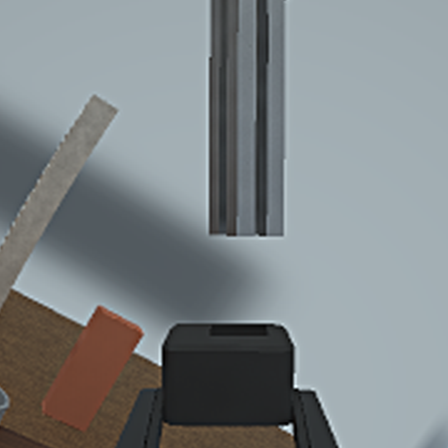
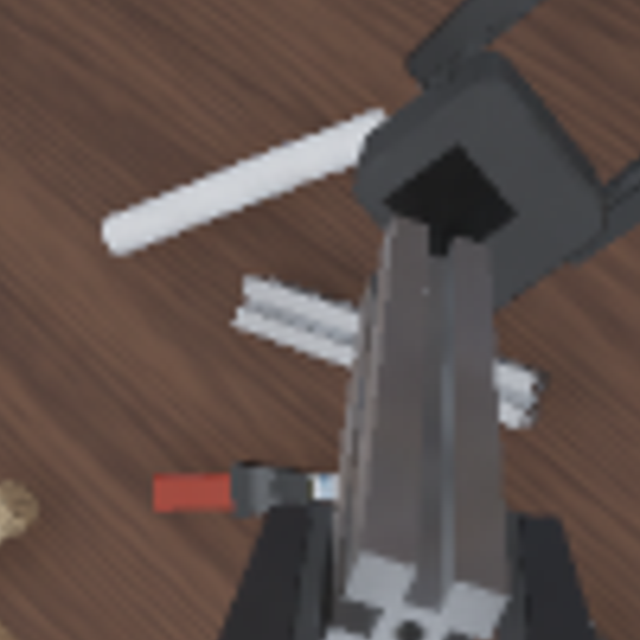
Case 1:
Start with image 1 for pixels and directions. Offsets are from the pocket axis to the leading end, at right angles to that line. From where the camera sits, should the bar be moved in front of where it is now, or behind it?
in front
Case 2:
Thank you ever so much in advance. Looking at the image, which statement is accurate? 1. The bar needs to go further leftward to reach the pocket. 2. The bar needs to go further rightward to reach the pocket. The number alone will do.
1
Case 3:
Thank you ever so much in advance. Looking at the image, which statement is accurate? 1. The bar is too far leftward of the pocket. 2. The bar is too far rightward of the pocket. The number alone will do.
2
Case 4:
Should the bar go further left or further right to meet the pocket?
left
